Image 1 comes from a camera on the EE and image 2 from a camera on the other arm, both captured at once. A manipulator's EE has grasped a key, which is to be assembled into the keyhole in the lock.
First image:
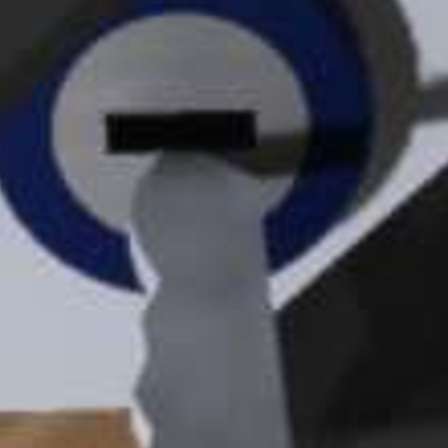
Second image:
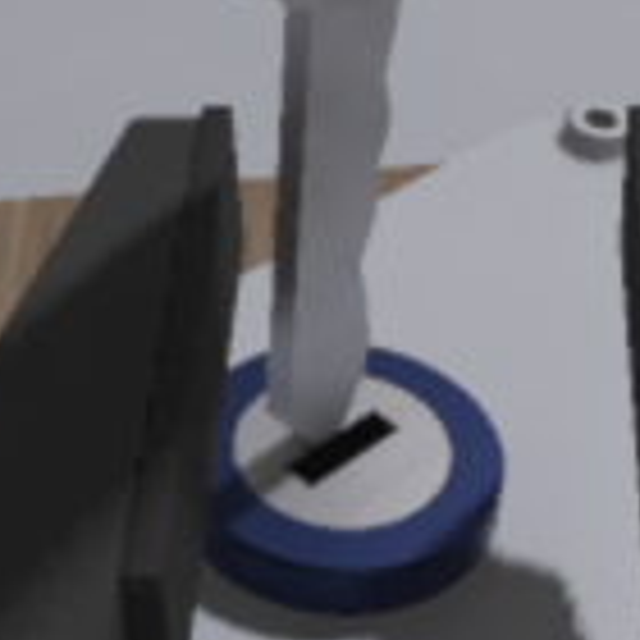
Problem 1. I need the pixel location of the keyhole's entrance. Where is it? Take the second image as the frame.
[342, 448]
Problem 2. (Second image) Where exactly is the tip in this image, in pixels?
[318, 427]
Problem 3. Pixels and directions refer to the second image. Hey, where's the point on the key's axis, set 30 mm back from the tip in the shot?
[345, 26]
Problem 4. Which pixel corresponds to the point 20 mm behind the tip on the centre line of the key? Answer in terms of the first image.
[200, 375]
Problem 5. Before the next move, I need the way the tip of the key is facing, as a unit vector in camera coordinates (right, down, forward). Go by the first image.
[-0.07, -0.60, 0.79]
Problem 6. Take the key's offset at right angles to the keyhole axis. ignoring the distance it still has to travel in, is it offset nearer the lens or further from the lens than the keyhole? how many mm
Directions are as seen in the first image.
further from the lens, 2.2 mm
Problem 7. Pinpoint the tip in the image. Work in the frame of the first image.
[182, 169]
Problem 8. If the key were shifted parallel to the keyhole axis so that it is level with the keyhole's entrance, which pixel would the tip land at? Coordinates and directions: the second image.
[318, 429]
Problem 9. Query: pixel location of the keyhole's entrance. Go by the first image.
[180, 131]
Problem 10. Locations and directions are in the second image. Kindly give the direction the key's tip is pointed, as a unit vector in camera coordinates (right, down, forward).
[-0.09, 0.82, 0.56]
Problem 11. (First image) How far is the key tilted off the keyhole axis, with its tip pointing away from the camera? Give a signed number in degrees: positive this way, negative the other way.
-2
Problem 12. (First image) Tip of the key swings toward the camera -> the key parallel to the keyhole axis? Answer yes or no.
No
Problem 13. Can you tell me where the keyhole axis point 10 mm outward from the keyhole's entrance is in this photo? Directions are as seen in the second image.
[357, 328]
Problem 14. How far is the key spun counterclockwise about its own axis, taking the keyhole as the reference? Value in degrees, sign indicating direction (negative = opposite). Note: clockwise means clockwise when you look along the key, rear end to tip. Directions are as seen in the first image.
0
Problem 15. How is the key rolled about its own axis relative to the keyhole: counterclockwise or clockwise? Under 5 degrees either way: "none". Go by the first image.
none
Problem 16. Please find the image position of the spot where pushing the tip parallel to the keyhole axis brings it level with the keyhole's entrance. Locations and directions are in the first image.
[182, 167]
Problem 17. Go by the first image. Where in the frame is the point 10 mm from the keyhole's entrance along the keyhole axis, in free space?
[187, 221]
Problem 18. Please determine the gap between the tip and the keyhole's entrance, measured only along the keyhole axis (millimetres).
0.2 mm
